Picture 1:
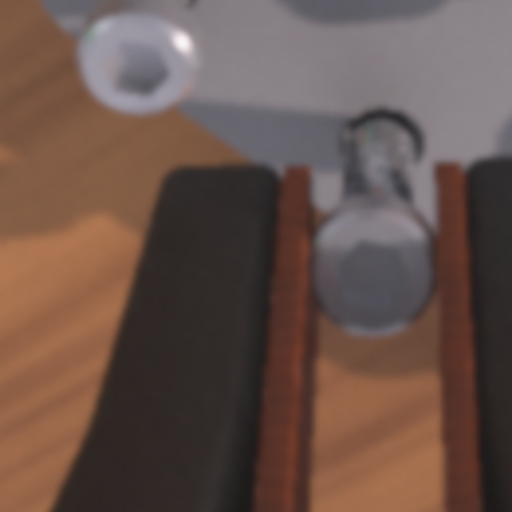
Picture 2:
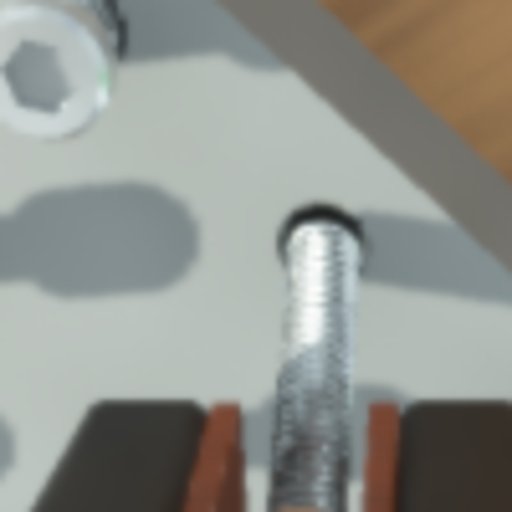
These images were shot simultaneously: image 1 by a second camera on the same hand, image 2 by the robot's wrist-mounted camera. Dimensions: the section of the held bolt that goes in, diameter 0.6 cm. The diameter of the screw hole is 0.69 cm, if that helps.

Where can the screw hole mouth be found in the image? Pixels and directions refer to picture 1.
(381, 144)
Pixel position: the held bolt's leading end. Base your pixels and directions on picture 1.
(380, 152)
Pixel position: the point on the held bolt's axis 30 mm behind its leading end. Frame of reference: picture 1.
(374, 248)
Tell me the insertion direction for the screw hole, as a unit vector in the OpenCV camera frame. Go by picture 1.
[-0.02, -0.56, 0.83]
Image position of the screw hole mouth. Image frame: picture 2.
(323, 246)
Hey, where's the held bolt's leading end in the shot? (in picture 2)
(324, 249)
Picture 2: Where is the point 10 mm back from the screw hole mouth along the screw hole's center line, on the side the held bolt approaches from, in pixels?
(316, 290)
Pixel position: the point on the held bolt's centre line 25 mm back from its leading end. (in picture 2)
(309, 477)
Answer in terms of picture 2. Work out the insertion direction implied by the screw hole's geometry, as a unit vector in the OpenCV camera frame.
[-0.02, -0.54, 0.84]
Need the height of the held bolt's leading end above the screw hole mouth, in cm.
0.1 cm
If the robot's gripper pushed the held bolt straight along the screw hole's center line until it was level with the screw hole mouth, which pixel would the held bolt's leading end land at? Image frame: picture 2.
(325, 245)
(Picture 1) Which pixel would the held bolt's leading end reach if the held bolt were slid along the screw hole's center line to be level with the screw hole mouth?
(380, 145)
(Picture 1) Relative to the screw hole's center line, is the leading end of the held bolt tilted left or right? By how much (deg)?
right, 1°
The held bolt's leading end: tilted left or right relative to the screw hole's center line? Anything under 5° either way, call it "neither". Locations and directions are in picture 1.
neither
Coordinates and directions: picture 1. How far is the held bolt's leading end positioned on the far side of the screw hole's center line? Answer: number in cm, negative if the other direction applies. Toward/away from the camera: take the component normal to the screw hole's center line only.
0.0
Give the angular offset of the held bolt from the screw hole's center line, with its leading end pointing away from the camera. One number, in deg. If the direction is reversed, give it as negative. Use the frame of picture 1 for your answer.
20
